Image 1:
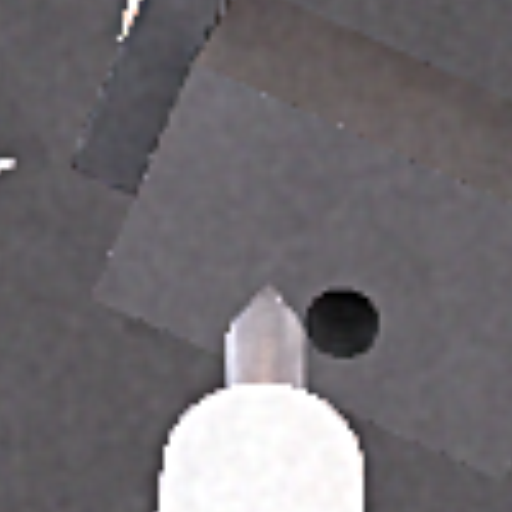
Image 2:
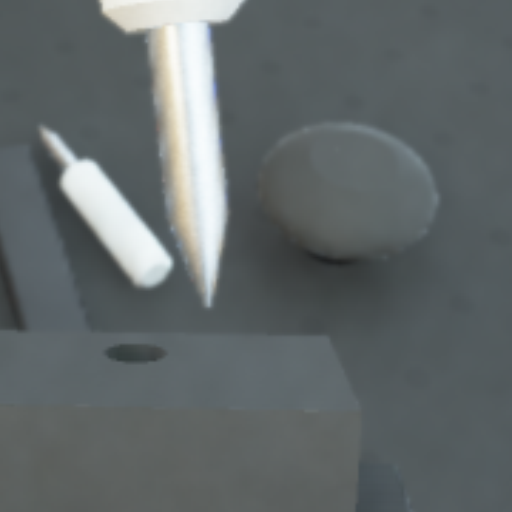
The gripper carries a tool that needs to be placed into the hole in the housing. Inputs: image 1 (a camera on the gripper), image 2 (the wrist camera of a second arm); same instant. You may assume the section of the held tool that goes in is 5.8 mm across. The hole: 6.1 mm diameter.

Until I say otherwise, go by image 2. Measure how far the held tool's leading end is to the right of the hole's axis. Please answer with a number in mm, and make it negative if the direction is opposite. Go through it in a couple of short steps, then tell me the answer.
Tip at [207, 306], hole at [135, 352]
Gap along the axis ≈ 5.3 mm
Pushed straight in, it lands at [206, 360]
Its miss has a component of 71.0 px to the right
Scale that way ≈ 10.27 px/mm
Offset = 71.0 / 10.27 = 6.9 mm
Answer: 6.9
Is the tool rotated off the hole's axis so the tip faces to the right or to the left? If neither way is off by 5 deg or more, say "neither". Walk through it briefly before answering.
Tip at [207, 306]
20 mm back along its center line: [184, 94]
If it were straight, that would be at [212, 94]
The difference has a component of 27.7 px to the left
At about 10.95 px/mm, that's 27.7 / 10.95 = 2.5 mm
Its tail end leans asin(2.5 / 20) = 7° that way, so its tip points to the right
Answer: right
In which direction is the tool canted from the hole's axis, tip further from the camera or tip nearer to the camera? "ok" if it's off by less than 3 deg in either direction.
nearer
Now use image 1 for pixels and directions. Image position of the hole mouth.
[342, 323]
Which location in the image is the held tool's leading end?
[268, 290]
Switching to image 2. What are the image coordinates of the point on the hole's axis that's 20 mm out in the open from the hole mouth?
[136, 149]
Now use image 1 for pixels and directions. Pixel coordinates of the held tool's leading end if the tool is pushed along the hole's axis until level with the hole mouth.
[274, 269]
